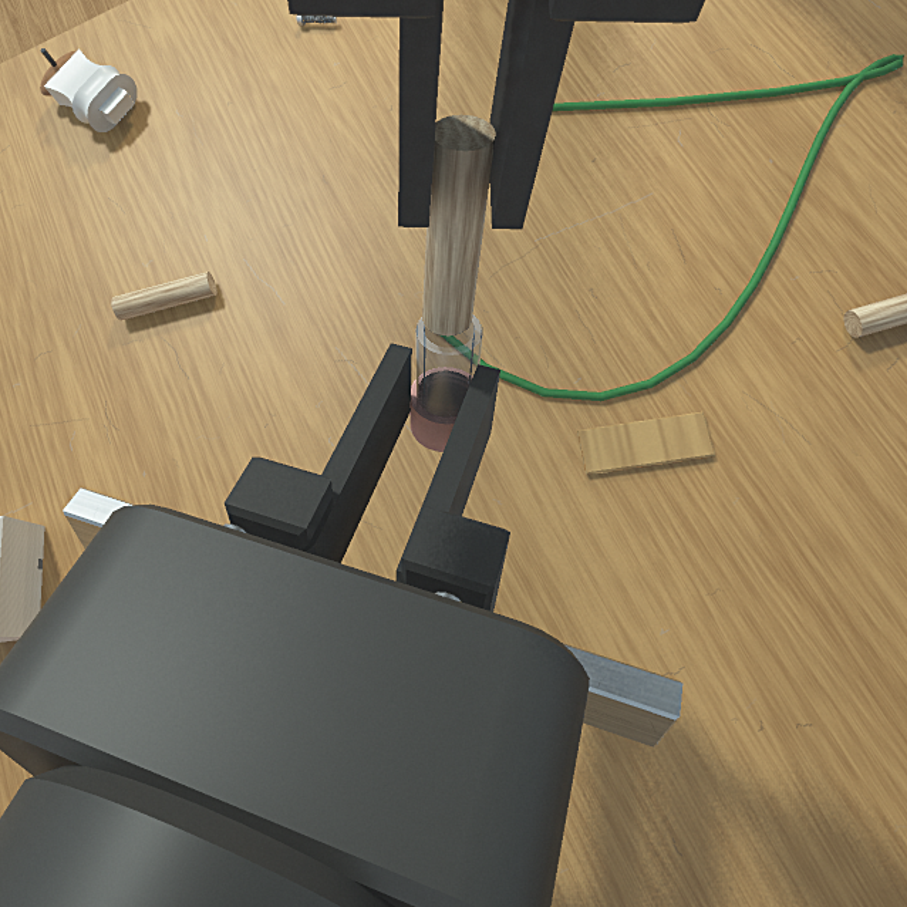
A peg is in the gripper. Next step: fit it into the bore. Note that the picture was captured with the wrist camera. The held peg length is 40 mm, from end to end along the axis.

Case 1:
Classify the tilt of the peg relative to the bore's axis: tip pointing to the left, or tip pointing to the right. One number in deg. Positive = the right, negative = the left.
-2

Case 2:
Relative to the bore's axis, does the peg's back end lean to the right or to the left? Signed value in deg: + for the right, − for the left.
2

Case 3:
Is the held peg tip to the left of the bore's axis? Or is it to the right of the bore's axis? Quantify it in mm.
0.6 mm left

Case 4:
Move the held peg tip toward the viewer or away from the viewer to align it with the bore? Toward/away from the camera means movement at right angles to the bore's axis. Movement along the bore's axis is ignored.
away
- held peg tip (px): [447, 317]
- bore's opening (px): [449, 329]
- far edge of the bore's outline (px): [450, 311]
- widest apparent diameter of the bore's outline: 51 px
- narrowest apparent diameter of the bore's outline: 36 px
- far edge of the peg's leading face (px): [447, 299]
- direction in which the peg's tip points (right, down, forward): [-0.01, 0.61, 0.79]
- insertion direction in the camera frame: [0.02, 0.63, 0.78]
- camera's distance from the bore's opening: 14.7 cm

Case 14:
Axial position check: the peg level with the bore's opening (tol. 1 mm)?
no
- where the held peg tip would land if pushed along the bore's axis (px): [446, 337]
